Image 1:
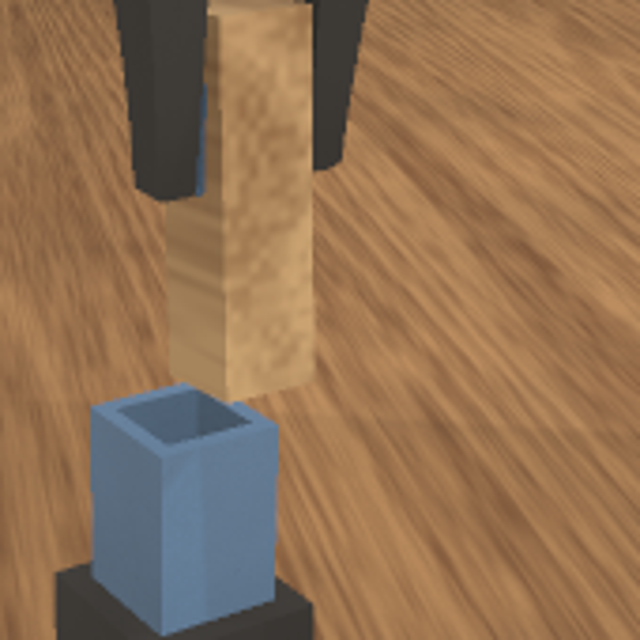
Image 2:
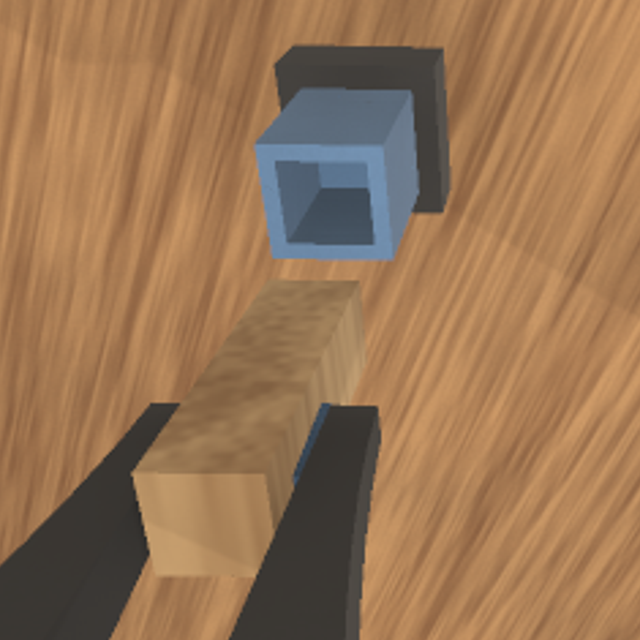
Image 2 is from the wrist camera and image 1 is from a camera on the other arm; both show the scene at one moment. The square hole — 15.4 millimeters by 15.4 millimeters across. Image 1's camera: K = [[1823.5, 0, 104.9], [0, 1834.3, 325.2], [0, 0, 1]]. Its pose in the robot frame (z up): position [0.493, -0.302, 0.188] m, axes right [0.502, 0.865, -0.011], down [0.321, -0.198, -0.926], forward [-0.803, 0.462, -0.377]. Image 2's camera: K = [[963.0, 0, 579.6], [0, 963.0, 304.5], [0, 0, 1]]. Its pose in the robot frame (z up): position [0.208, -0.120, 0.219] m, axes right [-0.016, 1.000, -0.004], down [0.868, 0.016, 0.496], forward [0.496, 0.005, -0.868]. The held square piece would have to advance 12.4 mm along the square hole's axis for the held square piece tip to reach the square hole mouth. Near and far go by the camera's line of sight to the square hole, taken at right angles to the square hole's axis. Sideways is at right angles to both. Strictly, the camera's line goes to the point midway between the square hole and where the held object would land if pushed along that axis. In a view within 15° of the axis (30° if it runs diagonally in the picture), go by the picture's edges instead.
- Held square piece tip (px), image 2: (318, 320)
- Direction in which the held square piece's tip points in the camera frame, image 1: [0.04, 0.95, 0.31]
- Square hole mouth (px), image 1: (183, 415)
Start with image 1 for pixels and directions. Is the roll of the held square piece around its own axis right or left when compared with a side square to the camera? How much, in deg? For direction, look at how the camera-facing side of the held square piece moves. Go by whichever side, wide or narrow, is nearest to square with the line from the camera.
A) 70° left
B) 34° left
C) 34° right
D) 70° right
C
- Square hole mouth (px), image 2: (325, 204)
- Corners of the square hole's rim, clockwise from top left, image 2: (274, 160), (366, 162), (374, 245), (286, 243)
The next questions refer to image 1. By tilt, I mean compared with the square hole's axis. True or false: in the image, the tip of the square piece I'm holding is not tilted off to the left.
True
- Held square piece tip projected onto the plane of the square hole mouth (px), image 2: (335, 285)
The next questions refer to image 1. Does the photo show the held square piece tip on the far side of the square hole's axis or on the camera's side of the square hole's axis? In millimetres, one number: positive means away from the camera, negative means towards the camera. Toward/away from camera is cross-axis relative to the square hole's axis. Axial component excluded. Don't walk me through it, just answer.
-13.4
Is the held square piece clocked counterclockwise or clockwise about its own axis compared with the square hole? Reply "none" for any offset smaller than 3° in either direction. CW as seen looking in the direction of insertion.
none
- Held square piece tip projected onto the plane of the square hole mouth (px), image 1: (239, 454)
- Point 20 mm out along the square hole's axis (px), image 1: (183, 295)
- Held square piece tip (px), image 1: (241, 378)
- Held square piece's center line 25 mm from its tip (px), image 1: (238, 211)
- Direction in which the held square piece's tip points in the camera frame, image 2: [-0.01, -0.43, 0.90]
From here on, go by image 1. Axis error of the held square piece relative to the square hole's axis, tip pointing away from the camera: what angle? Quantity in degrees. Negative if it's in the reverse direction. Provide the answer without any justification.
-4
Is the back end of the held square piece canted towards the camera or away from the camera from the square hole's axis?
Away
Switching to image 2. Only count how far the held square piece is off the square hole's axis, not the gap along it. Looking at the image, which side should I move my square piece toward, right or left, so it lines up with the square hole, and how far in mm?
Left, 7.8 mm
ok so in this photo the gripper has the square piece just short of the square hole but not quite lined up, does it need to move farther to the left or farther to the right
farther to the left
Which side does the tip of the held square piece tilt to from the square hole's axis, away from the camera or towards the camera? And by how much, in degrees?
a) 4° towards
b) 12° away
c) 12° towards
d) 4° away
d
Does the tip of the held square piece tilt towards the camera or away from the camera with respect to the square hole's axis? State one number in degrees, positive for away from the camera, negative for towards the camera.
4
